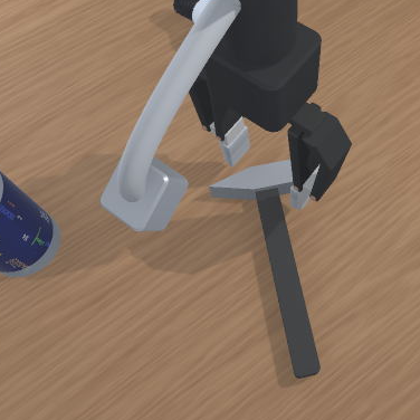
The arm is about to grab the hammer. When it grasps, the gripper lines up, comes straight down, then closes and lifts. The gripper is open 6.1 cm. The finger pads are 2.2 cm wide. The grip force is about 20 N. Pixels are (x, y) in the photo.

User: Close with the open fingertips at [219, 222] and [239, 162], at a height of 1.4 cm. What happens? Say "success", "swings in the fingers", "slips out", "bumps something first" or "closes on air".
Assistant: success
